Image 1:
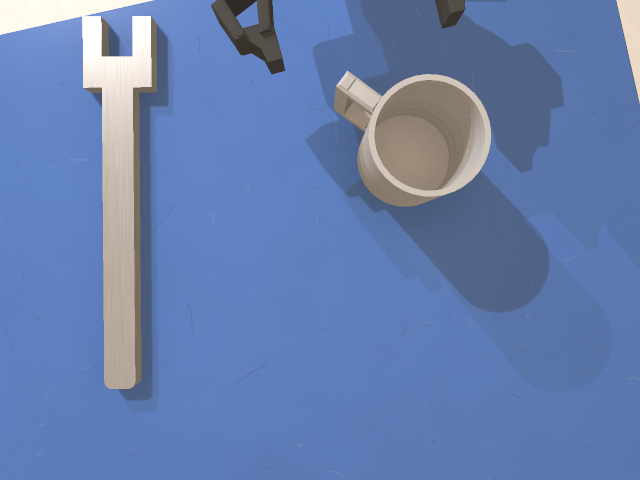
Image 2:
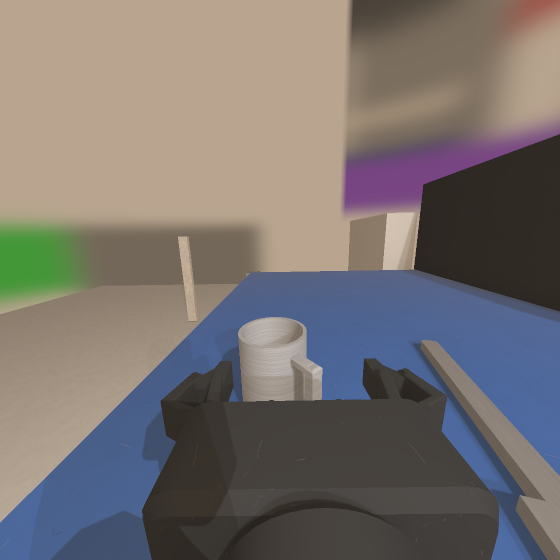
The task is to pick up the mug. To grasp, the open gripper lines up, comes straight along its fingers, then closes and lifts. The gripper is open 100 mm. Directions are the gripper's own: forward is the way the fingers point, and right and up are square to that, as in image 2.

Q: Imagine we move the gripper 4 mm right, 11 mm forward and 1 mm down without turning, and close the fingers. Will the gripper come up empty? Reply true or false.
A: true

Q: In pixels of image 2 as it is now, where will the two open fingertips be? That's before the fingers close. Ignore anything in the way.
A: (240, 366) and (363, 364)

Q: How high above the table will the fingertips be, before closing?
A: 84 mm
